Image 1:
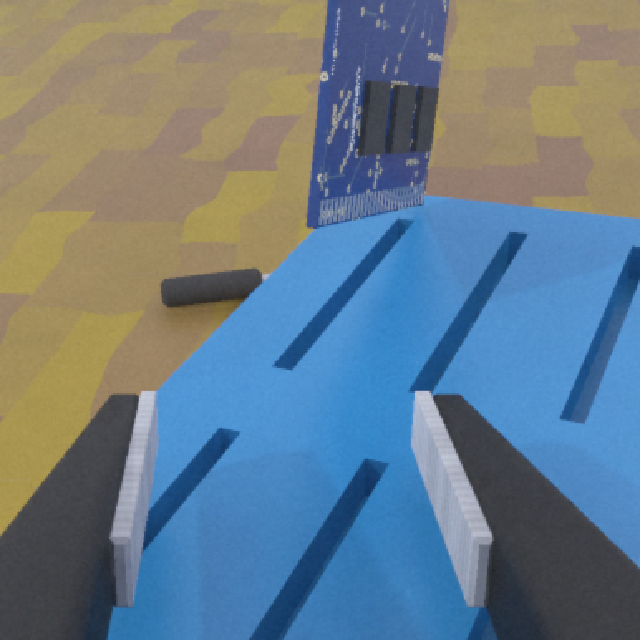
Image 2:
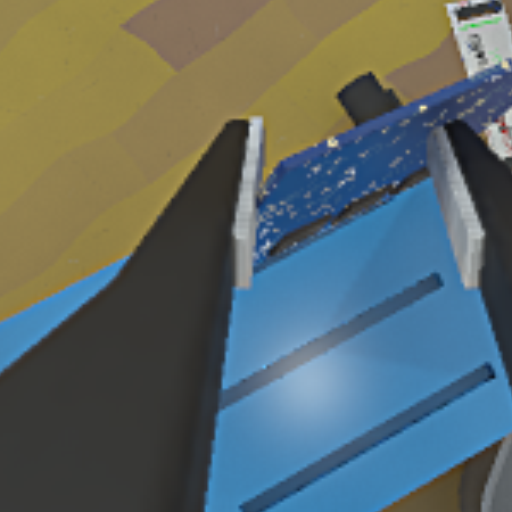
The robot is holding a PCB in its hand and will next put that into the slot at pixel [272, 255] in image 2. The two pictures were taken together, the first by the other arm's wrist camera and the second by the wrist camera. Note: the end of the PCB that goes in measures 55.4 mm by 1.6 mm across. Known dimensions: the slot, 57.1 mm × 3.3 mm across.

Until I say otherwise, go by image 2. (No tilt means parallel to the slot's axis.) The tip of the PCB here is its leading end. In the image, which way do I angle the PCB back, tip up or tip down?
Tip up

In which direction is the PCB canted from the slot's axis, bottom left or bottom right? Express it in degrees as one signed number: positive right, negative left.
-16.0

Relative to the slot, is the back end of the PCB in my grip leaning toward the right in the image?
Yes

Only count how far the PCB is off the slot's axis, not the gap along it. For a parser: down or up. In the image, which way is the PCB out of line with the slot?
up

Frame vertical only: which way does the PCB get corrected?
Toward the bottom

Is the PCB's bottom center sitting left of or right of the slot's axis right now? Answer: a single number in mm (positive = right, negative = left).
7.5

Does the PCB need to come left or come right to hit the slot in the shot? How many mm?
Left, 7.5 mm

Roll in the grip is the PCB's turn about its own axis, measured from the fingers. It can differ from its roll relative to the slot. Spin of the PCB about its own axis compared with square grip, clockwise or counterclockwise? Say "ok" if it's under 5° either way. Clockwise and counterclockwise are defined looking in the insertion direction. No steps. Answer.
counterclockwise

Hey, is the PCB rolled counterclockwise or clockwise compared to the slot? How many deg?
counterclockwise, 0.3°
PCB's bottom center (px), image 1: x=372, y=214
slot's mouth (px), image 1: x=351, y=285
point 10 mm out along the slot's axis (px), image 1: x=350, y=228
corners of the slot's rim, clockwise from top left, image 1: x=397, y=218, x=415, y=220, x=292, y=370, x=271, y=366
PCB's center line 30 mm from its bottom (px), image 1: x=394, y=22
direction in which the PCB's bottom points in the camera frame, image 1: [-0.08, 0.96, 0.28]
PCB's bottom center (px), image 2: x=309, y=234
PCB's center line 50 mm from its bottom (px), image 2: x=406, y=140
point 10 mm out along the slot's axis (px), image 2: x=271, y=249
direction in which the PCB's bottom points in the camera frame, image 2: [-0.29, 0.38, 0.88]
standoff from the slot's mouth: 9.2 mm
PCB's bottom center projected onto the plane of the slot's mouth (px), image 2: x=308, y=240
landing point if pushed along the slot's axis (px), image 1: x=372, y=265

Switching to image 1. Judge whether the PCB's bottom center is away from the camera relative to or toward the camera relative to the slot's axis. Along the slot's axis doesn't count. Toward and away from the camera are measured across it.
away

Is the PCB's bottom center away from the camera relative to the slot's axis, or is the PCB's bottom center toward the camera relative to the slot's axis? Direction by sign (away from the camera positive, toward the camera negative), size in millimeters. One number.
7.3

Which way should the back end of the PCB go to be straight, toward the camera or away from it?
Toward the camera, by 16.8°.
